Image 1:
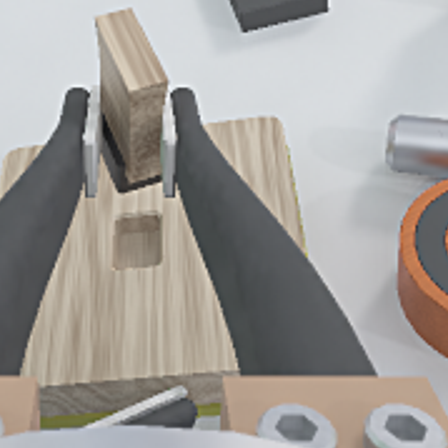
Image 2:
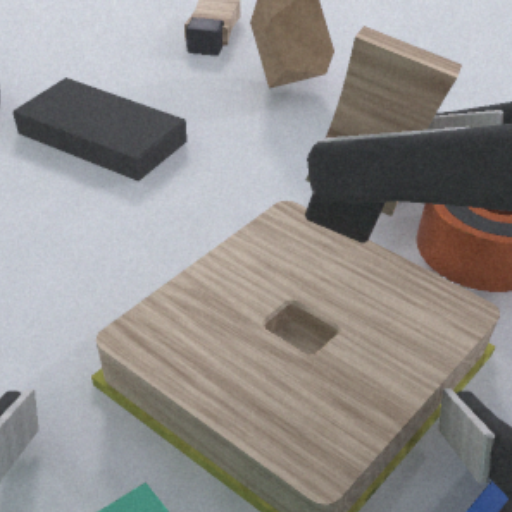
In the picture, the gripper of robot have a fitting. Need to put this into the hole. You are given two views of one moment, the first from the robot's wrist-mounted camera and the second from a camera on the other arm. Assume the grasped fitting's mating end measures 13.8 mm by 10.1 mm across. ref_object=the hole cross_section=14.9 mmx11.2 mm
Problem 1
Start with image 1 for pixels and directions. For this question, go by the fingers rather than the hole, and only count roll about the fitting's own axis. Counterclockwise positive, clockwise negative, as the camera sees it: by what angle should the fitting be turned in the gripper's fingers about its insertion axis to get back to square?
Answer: -20°
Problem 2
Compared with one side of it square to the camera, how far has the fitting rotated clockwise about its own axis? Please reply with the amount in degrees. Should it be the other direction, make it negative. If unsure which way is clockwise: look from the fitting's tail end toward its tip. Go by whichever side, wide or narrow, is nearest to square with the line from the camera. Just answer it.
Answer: -20
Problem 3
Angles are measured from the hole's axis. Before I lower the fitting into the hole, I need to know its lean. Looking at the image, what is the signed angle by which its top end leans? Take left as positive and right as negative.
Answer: -9°
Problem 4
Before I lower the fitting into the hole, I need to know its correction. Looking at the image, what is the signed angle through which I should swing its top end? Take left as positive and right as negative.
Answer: 9°
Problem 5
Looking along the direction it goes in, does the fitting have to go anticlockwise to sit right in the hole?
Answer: No
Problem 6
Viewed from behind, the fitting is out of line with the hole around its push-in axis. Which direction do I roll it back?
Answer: Clockwise
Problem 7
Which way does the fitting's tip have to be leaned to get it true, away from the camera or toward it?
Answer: Toward
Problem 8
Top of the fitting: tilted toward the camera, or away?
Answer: Toward
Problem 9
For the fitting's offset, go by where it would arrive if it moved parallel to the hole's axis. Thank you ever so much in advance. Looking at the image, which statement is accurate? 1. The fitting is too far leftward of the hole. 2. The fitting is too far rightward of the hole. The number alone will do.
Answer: 2
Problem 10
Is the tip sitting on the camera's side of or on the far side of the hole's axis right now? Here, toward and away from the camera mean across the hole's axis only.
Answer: Camera's side
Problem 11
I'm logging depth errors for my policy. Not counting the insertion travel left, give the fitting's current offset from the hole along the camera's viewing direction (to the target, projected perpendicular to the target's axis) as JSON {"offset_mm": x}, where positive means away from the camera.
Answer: {"offset_mm": -4.4}
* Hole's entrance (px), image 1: (135, 239)
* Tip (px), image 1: (130, 162)
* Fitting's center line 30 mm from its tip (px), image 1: (130, 64)
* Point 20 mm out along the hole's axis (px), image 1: (118, 184)
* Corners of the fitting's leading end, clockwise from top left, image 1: (97, 144), (141, 132), (164, 181), (118, 195)
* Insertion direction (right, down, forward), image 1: [0.19, 0.71, 0.67]
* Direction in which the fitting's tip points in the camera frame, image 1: [0.00, 0.63, 0.77]
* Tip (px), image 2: (340, 220)
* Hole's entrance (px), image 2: (301, 326)
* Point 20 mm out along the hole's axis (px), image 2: (308, 262)
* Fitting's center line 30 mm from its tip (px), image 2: (399, 76)
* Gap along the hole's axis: 30.0 mm
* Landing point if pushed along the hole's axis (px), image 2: (324, 322)
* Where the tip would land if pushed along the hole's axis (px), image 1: (155, 249)
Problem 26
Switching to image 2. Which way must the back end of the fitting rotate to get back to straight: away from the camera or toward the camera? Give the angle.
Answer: Toward the camera, 6°
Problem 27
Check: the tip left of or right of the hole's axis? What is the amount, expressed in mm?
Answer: Right, 5.4 mm
